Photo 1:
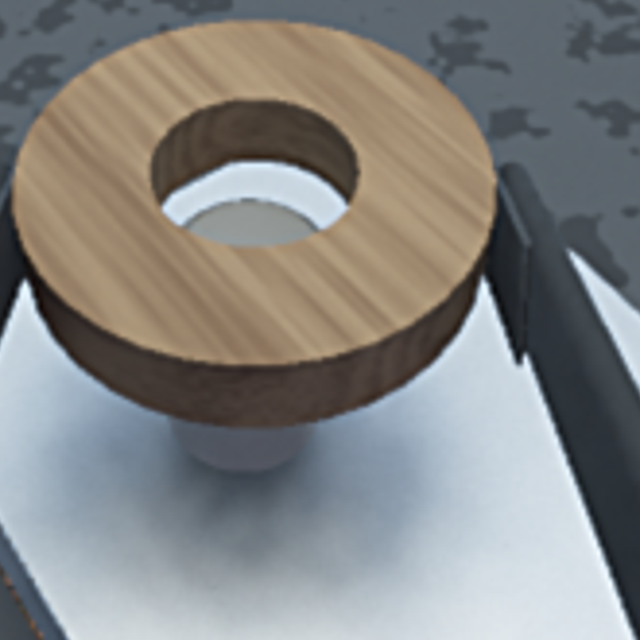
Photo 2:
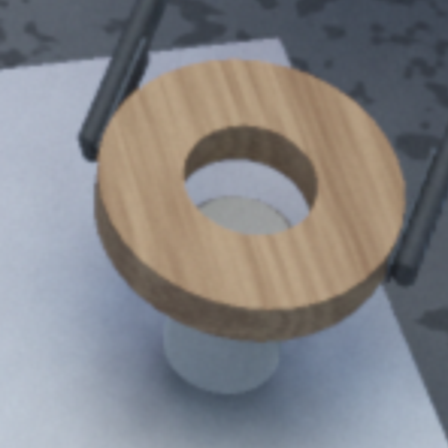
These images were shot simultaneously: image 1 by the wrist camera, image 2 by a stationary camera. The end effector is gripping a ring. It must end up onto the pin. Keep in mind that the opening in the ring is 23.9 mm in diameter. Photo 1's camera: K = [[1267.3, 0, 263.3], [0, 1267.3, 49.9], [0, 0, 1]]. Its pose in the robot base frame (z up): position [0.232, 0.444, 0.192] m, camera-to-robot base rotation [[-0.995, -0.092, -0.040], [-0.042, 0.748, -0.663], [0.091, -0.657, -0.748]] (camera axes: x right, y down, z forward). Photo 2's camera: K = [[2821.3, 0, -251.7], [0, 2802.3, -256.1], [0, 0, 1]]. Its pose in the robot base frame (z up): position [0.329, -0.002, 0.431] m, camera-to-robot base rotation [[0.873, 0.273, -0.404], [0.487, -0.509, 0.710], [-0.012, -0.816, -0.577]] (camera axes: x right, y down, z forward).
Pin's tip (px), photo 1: (251, 258)
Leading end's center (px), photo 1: (255, 233)
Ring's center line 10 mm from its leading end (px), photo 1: (254, 173)
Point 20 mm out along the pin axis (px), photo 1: (257, 150)
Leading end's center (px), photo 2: (243, 214)
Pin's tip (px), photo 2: (241, 233)
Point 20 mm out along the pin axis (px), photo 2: (253, 161)
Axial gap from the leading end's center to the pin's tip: 5.2 mm
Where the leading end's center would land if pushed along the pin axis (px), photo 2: (239, 232)
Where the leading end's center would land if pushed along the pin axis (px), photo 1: (253, 259)
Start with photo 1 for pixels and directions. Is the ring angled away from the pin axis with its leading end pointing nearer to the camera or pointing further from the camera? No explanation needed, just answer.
Nearer
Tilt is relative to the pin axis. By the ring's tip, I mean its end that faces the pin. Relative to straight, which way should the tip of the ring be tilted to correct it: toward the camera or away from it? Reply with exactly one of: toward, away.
away
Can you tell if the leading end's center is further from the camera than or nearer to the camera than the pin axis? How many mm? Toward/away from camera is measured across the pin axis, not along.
Nearer, 0.1 mm
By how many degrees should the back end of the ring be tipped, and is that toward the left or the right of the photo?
2°, toward the right.
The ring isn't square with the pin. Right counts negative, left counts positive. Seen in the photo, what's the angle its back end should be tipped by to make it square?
-2°
